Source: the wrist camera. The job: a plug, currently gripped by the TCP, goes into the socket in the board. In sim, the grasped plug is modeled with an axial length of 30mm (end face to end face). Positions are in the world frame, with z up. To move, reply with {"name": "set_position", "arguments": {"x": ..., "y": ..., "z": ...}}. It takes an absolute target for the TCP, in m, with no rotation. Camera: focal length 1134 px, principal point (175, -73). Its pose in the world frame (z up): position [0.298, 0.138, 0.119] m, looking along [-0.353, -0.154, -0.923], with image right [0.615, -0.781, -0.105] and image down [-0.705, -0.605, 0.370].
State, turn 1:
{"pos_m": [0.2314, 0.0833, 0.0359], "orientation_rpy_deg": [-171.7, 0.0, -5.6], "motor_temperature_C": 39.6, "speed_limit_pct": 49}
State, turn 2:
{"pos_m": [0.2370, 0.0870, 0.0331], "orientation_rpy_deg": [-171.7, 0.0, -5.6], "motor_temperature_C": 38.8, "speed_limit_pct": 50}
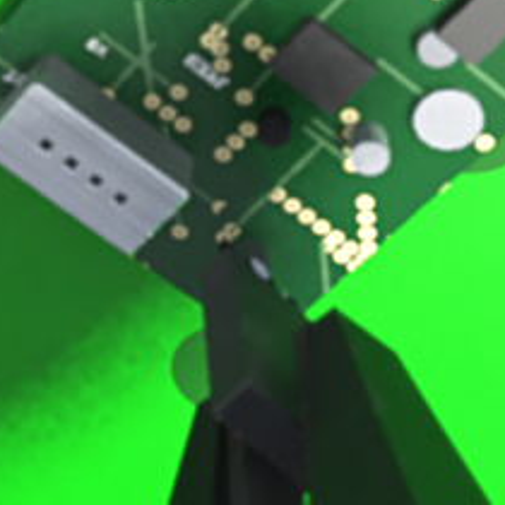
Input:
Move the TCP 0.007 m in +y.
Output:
{"name": "set_position", "arguments": {"x": 0.2370, "y": 0.0940, "z": 0.0331}}
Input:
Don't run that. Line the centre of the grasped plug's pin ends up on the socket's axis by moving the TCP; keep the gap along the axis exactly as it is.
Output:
{"name": "set_position", "arguments": {"x": 0.2330, "y": 0.1091, "z": 0.0331}}
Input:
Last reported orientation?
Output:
[-171.7, 0.0, -5.6]
